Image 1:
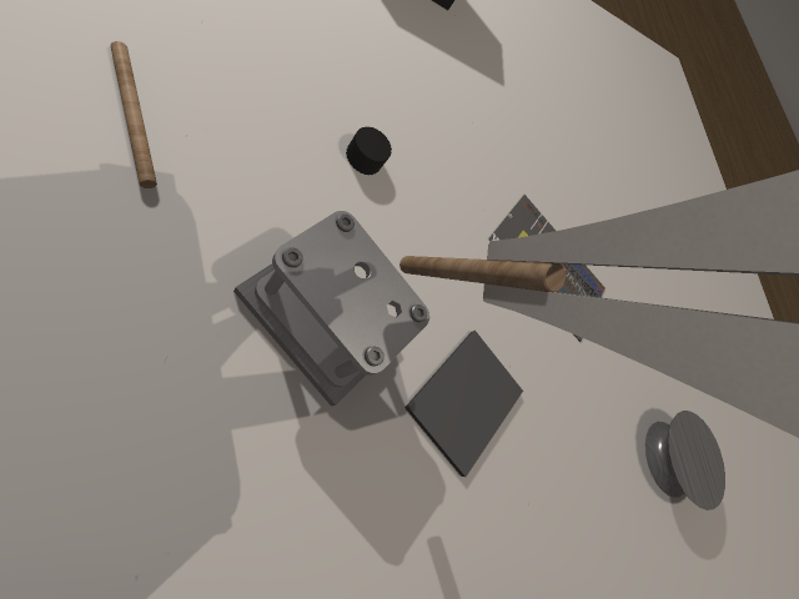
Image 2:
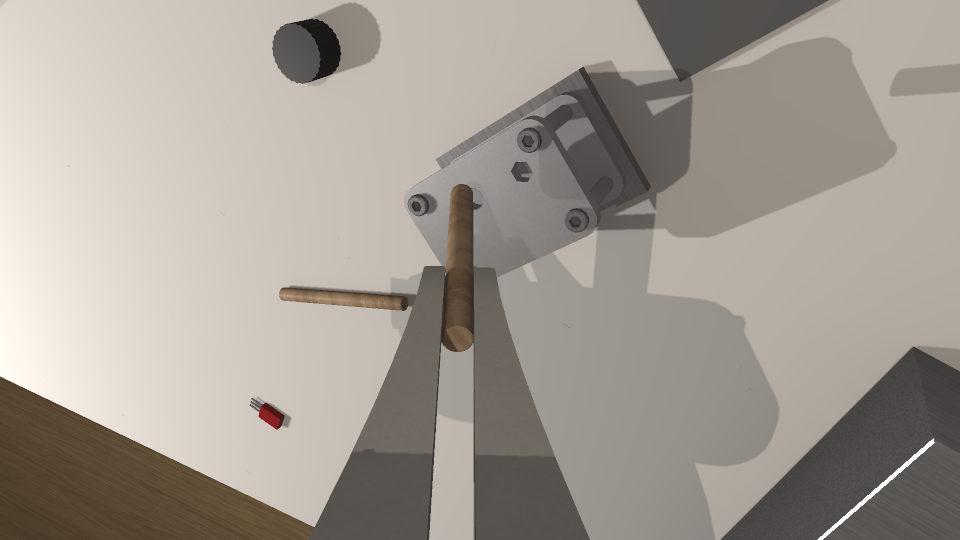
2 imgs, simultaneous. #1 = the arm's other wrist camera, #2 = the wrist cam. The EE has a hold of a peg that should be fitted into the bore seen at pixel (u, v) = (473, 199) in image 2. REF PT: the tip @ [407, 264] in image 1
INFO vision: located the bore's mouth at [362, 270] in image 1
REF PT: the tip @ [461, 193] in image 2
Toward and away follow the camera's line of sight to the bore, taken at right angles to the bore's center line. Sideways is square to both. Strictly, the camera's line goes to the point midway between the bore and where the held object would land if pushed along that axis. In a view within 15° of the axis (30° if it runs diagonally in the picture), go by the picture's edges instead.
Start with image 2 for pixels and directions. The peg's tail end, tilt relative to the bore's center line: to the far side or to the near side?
Near side
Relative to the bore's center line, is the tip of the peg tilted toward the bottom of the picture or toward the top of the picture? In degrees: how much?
19 degrees up
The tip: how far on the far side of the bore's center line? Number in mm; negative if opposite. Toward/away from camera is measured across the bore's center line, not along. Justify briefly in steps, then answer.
Image 2: tip at [461, 193], bore at [473, 199]
Image 1: tip at [407, 264], bore at [362, 270]
Let g be the gap along the axis, d the offset away from image 2's camera, and s the offset downward in image 2
s ≈ -3.0 mm
In image 2 it looks 1.4 mm out along the axis: 0.53 g + 0.85 d + 0.01 s = 1.4
In image 1 it looks 8.6 mm across the axis (down is positive): -1.0 d + 0.07 s = 8.6
Solving: g = 16.8 mm, d = -8.8 mm
Final answer: -8.8
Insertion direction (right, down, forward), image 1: [-0.48, 0.31, 0.82]
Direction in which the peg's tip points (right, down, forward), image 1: [-0.45, -0.11, 0.89]
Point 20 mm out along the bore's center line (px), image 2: [442, 224]
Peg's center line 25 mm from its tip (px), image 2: [460, 239]
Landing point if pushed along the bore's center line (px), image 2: [487, 174]
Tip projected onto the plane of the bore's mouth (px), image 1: [384, 281]
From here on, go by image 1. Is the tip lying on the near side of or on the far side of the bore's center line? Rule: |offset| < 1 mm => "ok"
Far side
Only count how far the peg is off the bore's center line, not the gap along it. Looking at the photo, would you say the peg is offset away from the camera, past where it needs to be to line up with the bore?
Yes
